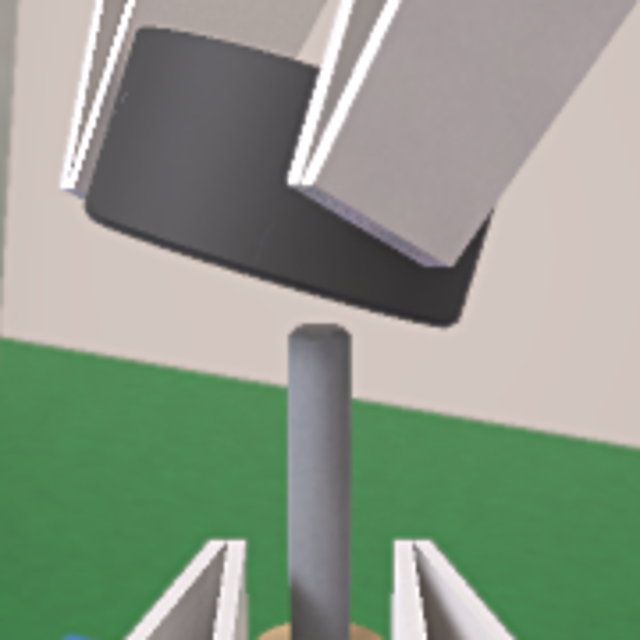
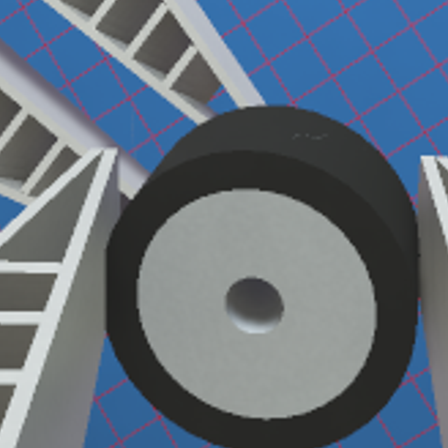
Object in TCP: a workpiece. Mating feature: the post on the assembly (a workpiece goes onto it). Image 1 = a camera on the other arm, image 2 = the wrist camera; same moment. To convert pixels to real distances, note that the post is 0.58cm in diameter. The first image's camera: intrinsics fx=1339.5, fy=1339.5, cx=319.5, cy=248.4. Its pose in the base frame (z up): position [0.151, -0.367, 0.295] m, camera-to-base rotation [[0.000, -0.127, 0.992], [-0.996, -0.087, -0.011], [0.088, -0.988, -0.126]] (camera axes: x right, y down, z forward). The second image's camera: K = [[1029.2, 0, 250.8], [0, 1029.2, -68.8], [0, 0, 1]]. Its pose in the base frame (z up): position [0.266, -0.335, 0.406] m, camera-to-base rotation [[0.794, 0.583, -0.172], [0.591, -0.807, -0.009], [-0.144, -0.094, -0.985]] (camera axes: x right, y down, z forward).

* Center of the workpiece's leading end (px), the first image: (269, 272)
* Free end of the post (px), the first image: (320, 327)
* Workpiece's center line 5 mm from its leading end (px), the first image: (286, 218)
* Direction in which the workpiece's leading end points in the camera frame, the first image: [-0.29, 0.96, 0.02]
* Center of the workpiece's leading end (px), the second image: (278, 238)
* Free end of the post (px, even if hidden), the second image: (270, 269)
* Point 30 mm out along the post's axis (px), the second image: (247, 317)
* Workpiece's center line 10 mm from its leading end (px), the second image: (264, 276)
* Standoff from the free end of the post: 5.3 mm
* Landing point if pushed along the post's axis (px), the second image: (281, 233)
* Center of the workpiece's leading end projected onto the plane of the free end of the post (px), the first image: (270, 330)
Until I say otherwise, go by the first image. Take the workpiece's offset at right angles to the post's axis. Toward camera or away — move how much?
1.5 mm away from the camera.
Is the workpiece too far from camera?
No
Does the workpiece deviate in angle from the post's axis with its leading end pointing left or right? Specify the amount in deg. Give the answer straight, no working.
17.1° left
